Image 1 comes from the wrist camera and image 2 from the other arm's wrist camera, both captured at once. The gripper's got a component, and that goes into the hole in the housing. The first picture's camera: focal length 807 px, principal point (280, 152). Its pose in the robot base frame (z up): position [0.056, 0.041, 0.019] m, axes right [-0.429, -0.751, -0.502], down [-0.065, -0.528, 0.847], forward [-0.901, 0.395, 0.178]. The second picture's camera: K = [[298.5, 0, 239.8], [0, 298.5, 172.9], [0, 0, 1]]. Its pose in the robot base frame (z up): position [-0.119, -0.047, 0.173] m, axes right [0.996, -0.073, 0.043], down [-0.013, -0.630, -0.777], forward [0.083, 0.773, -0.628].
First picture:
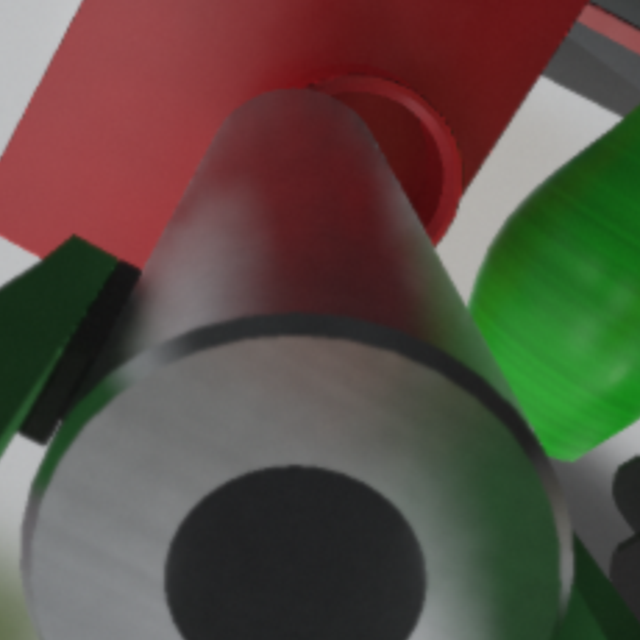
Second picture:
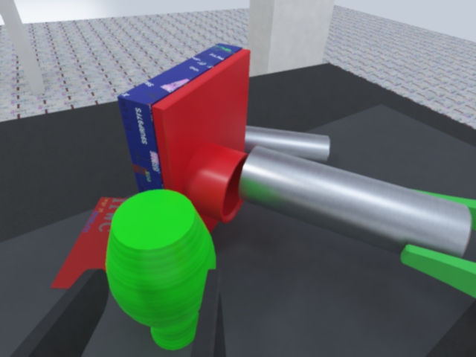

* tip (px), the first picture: (293, 176)
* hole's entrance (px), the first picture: (355, 181)
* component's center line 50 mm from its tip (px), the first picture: (293, 252)
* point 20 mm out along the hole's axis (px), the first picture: (363, 206)
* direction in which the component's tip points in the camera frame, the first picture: [0.01, -0.20, 0.98]
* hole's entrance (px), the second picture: (238, 188)
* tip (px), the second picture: (250, 173)
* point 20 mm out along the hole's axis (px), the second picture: (267, 198)
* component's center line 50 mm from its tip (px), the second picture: (327, 197)
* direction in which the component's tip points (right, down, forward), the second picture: [-0.91, -0.29, 0.30]
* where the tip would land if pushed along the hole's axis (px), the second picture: (246, 171)
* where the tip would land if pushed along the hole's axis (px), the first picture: (293, 173)

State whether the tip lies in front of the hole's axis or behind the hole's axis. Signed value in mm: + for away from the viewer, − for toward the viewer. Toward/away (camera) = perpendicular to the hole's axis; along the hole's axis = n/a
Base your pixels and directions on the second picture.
5.7

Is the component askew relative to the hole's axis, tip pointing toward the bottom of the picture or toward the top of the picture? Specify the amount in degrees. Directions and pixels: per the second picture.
0.0°

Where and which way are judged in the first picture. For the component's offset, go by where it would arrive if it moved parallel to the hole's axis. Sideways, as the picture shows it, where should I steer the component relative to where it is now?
Further right

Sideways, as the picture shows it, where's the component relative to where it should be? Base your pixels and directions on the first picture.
Too far left
